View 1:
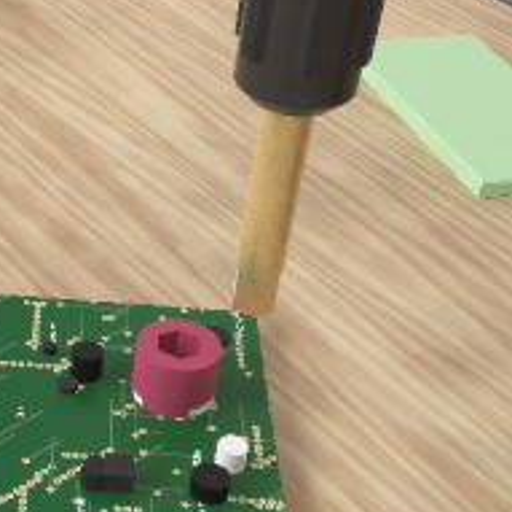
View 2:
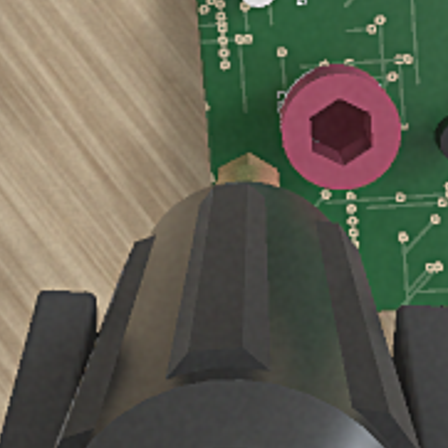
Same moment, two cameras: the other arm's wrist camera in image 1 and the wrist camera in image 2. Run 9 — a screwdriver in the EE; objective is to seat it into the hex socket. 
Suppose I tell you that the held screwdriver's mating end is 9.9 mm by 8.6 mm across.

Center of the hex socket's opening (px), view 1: (179, 344)
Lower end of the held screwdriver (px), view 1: (252, 305)
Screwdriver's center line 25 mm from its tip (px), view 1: (271, 203)
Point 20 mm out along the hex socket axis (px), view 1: (191, 265)
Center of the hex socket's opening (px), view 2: (341, 132)
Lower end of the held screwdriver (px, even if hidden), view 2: (247, 184)
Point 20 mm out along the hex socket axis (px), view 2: (351, 157)
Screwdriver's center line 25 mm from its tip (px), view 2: (246, 226)
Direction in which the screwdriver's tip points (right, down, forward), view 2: [0.07, -0.10, 0.99]
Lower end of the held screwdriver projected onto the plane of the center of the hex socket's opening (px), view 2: (248, 174)
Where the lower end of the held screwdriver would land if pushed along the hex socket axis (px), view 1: (246, 334)
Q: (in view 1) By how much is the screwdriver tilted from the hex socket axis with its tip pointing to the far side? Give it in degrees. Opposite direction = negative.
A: 0
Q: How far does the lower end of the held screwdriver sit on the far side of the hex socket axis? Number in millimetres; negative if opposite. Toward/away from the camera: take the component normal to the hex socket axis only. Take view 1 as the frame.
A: 8
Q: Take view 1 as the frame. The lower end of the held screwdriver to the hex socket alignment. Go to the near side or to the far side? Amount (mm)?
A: 8 mm to the near side
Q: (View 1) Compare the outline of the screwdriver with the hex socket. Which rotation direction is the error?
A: Clockwise
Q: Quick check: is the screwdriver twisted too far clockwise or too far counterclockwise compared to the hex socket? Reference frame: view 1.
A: clockwise
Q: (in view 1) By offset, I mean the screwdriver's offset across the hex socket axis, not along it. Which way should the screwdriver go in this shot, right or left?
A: It should go left.
